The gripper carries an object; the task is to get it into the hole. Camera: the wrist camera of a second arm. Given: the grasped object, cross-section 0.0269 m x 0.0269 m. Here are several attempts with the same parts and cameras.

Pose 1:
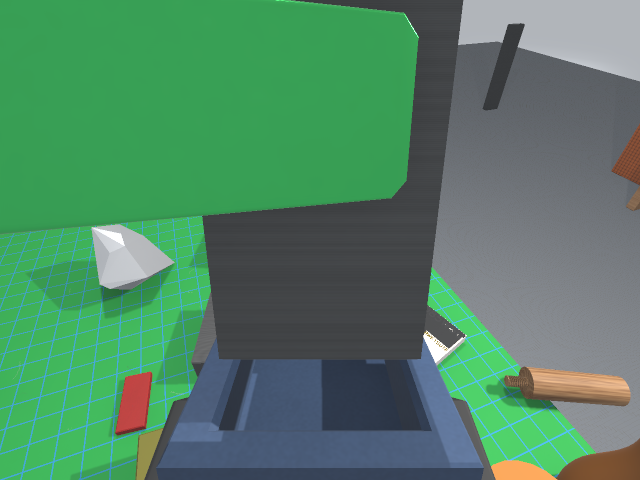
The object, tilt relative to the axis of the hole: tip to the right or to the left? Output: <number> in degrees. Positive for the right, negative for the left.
0
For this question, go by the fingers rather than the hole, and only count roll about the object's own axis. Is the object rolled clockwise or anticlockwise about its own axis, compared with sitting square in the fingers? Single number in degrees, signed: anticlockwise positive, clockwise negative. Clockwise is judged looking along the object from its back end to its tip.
0
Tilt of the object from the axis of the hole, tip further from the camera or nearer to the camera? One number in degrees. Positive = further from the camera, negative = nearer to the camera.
0
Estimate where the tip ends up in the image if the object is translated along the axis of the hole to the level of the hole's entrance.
(320,357)
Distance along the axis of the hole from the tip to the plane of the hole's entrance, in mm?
10 mm

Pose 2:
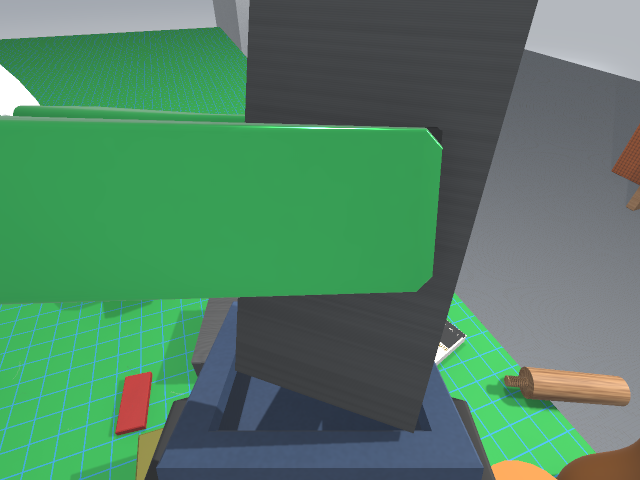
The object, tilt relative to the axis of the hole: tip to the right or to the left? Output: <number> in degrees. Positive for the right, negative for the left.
-7
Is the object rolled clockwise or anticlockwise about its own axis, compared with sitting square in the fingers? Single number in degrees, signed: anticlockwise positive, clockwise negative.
-3
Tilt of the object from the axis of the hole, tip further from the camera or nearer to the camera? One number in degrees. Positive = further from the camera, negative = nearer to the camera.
+1
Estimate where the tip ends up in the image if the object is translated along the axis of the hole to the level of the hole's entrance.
(341,357)
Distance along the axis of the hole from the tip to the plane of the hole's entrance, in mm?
2 mm

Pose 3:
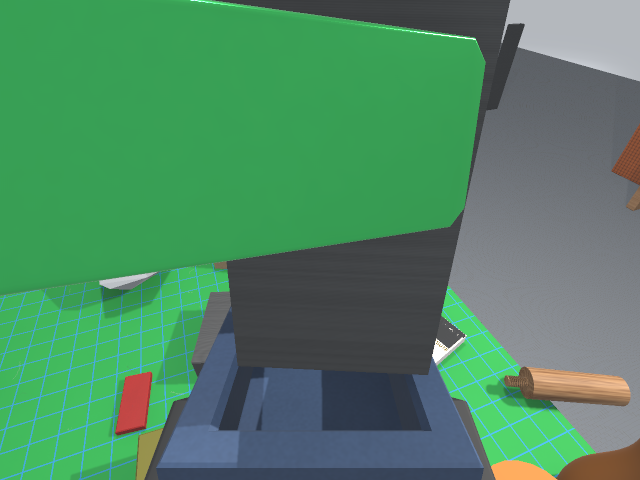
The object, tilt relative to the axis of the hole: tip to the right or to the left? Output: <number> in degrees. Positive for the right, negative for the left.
-2
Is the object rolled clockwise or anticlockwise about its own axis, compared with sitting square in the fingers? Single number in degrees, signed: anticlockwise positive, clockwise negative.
-9
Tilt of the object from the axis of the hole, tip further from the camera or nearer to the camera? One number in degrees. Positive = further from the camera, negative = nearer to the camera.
+6
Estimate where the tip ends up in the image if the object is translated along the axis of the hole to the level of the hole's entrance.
(332,351)
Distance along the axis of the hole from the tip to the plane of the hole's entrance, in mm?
8 mm

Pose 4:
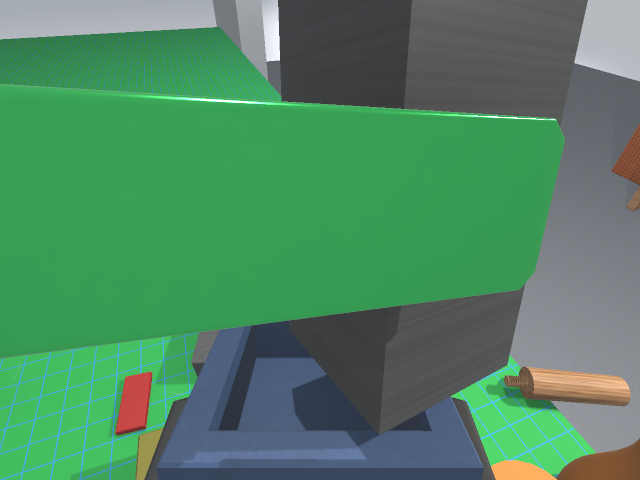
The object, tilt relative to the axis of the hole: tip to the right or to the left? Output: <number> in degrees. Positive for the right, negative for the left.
0
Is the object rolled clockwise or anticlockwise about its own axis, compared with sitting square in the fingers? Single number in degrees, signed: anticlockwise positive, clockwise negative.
+30
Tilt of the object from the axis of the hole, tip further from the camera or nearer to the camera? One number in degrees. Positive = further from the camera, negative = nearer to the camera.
0
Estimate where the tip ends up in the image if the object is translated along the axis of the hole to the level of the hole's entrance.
(389,356)
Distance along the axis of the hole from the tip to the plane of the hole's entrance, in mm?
1 mm

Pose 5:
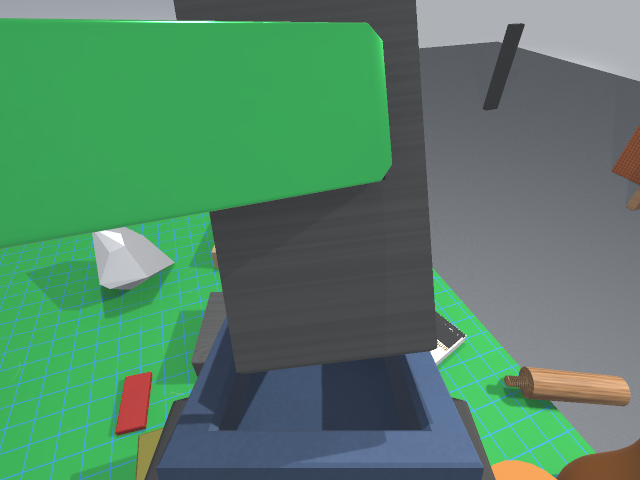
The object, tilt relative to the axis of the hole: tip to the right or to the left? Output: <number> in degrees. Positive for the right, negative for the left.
+7
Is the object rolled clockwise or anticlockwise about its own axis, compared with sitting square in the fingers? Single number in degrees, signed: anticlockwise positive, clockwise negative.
+1
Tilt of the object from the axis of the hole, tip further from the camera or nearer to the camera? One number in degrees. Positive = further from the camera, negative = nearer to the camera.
-10
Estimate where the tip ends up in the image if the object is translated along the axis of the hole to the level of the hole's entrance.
(331,360)
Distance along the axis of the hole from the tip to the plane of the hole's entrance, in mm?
7 mm

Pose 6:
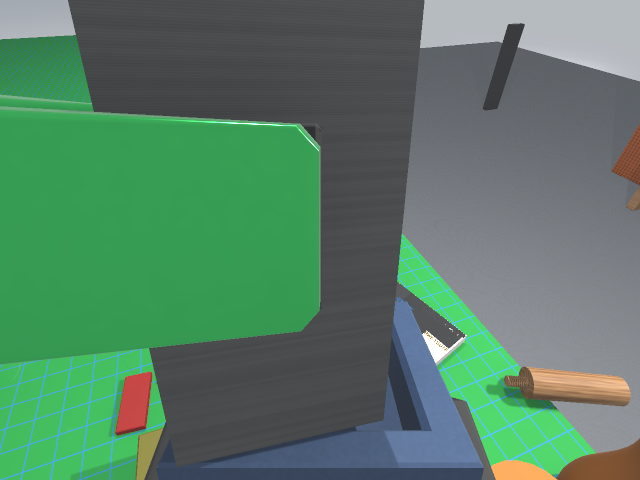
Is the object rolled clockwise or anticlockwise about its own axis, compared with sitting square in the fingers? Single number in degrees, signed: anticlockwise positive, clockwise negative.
+17
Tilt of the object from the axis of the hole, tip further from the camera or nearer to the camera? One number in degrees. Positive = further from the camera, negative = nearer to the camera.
+3
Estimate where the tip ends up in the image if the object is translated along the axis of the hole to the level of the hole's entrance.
(274,378)
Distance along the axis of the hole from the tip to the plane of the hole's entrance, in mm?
1 mm

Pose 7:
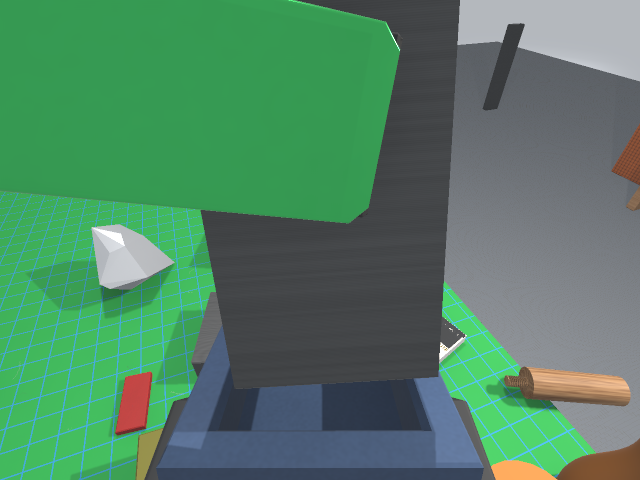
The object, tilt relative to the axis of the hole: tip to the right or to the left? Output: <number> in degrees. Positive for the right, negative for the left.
+4
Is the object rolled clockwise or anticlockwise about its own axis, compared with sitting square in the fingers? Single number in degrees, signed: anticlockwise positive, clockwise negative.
+10
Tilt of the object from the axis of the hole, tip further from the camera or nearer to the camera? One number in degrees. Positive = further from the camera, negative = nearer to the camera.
0
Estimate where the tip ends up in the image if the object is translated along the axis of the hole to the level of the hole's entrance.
(331,363)
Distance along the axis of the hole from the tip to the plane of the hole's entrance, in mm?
7 mm

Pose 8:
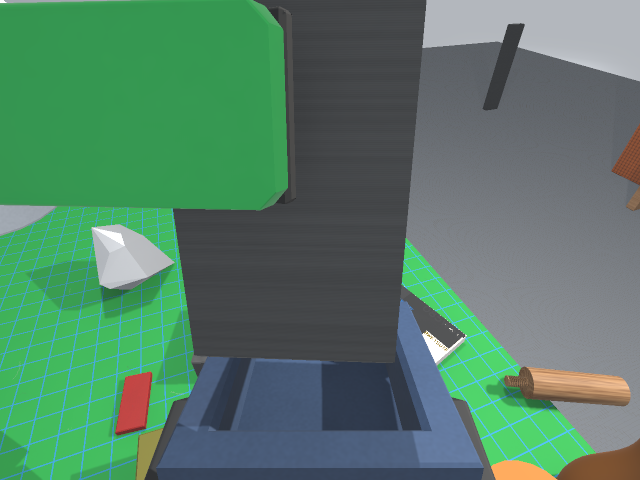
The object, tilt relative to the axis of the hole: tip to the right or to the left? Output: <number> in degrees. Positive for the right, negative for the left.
0
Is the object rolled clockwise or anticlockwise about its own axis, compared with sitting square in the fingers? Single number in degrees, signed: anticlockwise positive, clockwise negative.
+22
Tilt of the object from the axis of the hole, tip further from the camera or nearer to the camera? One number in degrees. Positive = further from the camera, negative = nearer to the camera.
0
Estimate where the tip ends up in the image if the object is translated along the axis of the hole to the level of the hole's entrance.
(304,357)
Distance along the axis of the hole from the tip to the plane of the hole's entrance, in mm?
10 mm
